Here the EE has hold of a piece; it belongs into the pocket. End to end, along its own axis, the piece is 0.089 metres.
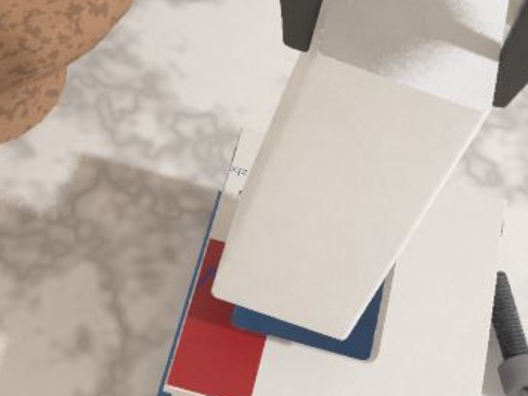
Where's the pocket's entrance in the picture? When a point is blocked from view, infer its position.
(315, 279)
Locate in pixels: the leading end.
(293, 260)
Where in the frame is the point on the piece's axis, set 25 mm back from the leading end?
(322, 204)
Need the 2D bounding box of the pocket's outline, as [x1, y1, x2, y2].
[230, 204, 393, 360]
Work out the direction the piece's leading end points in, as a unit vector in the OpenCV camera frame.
[-0.26, 0.59, 0.76]
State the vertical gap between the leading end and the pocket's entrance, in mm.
11.4
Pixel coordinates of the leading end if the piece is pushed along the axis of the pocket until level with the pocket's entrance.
(286, 283)
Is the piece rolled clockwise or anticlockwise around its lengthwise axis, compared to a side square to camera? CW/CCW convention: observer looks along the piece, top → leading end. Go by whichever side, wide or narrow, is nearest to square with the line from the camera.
Anticlockwise
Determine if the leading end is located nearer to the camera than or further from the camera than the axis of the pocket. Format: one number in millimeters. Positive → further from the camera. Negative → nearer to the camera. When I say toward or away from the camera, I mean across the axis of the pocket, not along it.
-3.8
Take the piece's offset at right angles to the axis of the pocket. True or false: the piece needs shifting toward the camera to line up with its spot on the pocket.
False
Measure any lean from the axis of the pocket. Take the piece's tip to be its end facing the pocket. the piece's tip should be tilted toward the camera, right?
no
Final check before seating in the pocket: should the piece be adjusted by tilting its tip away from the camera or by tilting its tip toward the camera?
It should be adjusted by tilting its tip 2° away from the camera.
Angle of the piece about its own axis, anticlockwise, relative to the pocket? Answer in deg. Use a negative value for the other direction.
-1
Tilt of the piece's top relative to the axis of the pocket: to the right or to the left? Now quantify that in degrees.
5 degrees right
